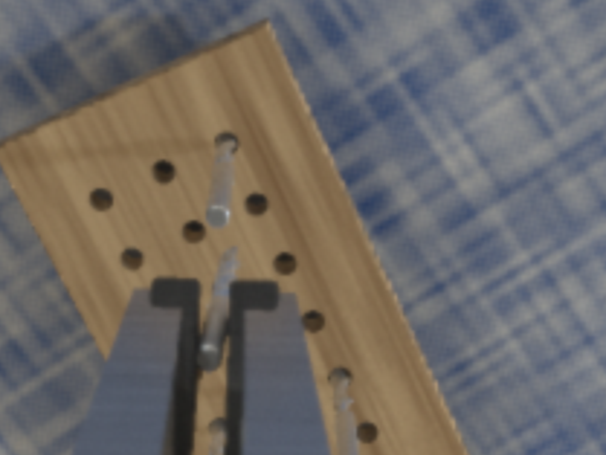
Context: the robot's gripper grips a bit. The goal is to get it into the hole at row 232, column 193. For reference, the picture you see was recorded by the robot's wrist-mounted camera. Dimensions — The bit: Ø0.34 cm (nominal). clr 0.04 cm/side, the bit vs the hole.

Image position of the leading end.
[231, 255]
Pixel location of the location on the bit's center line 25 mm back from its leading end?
[222, 297]
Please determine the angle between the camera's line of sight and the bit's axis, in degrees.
14
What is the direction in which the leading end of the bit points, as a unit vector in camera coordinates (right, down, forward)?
[0.02, -0.21, 0.98]
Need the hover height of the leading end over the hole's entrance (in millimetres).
18.3
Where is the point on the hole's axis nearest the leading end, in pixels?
[187, 268]
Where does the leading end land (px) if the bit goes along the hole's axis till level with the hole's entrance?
[234, 220]
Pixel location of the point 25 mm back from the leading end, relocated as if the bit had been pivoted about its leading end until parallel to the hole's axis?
[226, 314]
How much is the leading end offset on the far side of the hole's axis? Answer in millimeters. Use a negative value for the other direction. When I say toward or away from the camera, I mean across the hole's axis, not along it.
-3.1
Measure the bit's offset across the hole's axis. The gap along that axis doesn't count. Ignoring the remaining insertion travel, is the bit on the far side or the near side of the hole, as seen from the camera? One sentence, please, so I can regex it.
It is on the near side.
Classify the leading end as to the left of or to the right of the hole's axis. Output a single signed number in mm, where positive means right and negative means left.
6.7
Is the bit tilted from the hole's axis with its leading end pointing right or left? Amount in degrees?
2° right
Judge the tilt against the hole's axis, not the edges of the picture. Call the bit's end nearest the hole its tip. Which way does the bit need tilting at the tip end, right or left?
Left
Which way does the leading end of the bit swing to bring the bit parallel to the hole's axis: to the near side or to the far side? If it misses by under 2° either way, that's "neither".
Near side
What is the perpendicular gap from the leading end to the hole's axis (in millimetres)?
7.4
